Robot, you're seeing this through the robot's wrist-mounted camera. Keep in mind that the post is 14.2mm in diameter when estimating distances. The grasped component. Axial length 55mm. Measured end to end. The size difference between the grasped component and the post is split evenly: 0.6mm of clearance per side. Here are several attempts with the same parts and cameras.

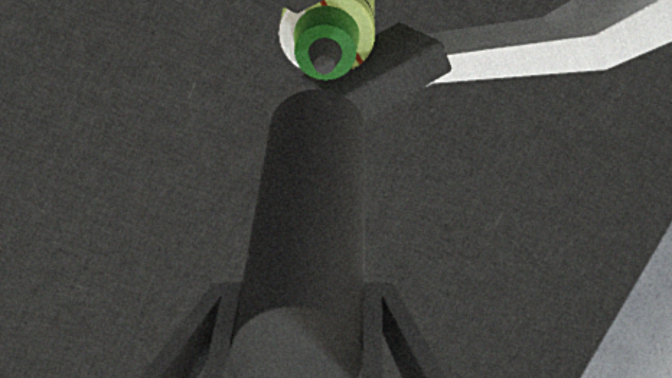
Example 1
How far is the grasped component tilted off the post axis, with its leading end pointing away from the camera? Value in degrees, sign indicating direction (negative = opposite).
0.0

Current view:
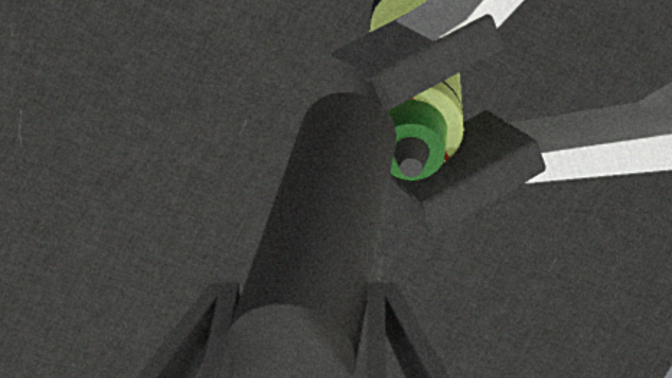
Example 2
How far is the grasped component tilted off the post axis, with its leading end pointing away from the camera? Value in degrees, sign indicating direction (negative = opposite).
0.2

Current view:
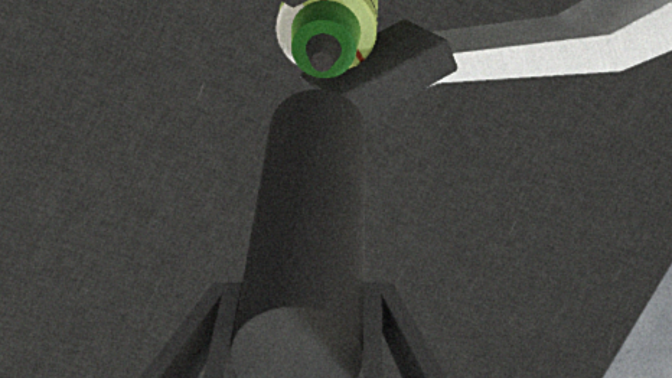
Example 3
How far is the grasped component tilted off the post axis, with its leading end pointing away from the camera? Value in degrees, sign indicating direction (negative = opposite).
-0.1
